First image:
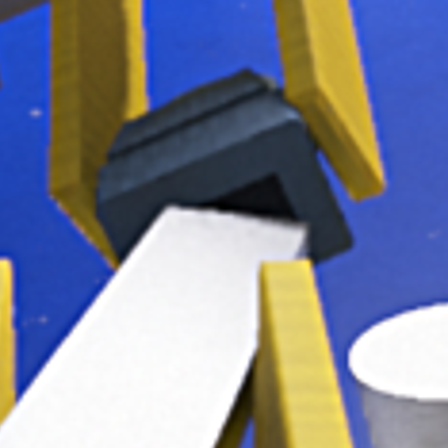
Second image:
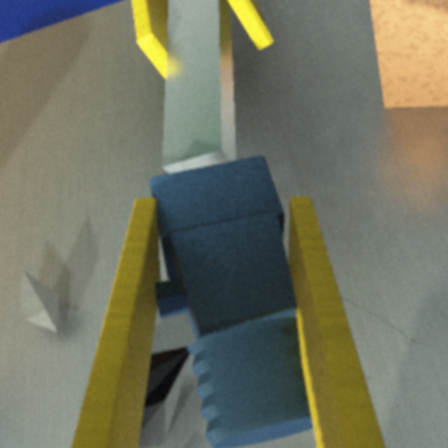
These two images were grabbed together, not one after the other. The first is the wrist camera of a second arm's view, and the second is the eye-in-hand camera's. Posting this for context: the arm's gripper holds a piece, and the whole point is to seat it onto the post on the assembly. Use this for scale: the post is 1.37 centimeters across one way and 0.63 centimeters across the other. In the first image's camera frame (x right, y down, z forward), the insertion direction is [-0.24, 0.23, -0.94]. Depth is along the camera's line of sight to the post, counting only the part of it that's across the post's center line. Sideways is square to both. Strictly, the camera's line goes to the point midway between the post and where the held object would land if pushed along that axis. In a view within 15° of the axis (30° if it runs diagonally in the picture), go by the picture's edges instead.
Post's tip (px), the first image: (236, 247)
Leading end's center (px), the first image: (225, 228)
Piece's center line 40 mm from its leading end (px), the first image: (207, 126)
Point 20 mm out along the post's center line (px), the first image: (268, 190)
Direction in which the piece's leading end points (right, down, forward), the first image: [0.00, 0.25, -0.97]
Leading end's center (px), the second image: (208, 188)
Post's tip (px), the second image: (199, 165)
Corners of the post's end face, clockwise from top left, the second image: (162, 167), (221, 149), (236, 164), (177, 181)
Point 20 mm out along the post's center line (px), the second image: (198, 258)
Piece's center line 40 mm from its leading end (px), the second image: (263, 390)
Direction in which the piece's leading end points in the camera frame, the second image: [-0.21, -0.73, 0.65]
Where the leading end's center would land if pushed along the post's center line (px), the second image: (208, 163)
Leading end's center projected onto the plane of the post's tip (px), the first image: (214, 245)

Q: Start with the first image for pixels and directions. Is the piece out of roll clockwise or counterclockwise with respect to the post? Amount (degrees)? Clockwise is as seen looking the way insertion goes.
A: Clockwise, 26.6 deg

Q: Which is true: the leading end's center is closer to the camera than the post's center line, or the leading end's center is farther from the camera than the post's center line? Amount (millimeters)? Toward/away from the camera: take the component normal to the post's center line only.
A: Farther, 1.0 mm

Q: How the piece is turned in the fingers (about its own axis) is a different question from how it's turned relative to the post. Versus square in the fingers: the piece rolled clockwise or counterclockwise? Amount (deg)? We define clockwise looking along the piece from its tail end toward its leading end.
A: Counterclockwise, 0.7 deg

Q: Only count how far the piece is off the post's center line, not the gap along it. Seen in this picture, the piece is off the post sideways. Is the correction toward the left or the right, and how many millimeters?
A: Toward the right, 1.9 mm

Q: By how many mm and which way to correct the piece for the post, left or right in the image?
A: 1.9 mm right

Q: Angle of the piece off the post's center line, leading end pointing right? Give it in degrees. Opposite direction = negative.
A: 12.3
